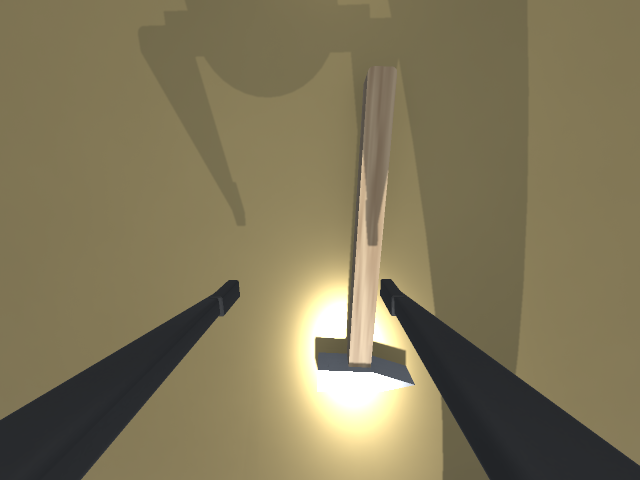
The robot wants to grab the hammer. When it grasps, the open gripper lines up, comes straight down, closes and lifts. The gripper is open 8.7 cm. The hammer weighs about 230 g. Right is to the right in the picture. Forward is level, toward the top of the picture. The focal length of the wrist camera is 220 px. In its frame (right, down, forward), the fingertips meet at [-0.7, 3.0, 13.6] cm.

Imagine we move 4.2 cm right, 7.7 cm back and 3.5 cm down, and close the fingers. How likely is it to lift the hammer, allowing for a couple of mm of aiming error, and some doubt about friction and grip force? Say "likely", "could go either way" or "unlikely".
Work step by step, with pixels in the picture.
Open fingertips: [311, 355] and [414, 356]
Their height above the table: 0.8 cm
Way in: clear.
The fingers overlap it by 1.3 cm from their tips.
Width at the pads: 5.1 cm
Once gripped, the pads press on it head-on.
Weight: about 230 g
Center of mass: [356, 353], 1.1 cm horizontally from the middle of where it's gripped
The pads can hold that.
Answer: likely
